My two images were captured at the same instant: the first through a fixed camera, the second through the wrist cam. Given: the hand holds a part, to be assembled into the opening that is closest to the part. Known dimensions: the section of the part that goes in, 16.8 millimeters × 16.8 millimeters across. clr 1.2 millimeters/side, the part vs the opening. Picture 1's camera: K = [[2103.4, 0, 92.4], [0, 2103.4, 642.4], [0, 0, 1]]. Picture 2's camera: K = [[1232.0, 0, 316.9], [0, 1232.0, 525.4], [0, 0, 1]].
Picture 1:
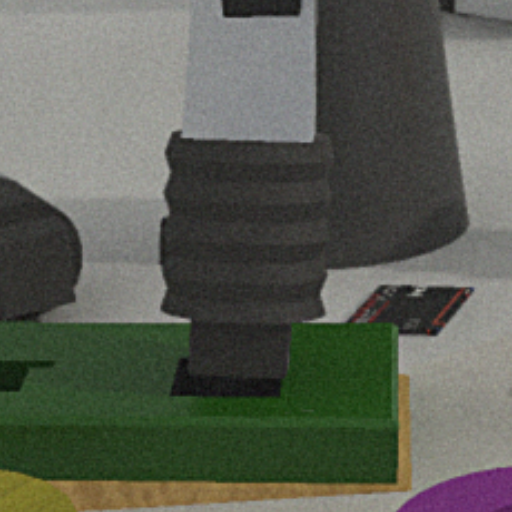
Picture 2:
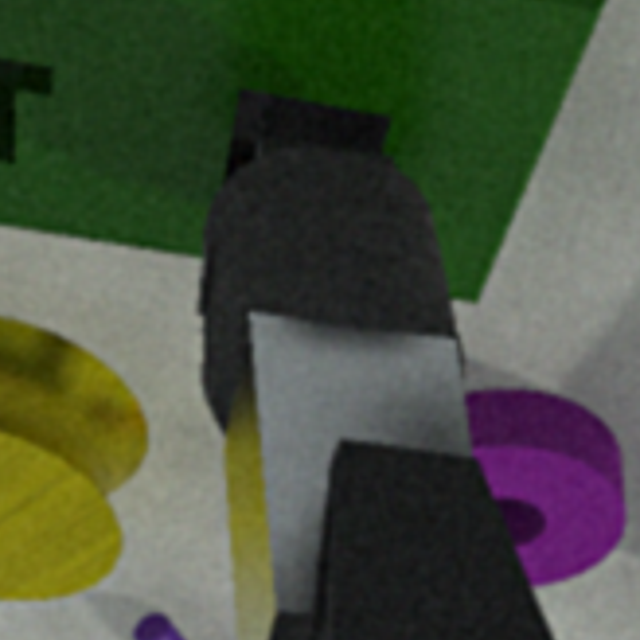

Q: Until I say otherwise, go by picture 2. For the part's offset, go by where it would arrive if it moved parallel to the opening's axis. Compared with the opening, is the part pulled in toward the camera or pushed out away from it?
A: Pushed out
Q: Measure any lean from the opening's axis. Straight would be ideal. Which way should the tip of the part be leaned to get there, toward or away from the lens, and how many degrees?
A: Toward the lens, 9°
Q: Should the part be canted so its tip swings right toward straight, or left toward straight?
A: Right
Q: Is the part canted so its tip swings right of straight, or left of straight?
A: Left
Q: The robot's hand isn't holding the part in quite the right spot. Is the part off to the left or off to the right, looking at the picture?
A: It's off to the right.
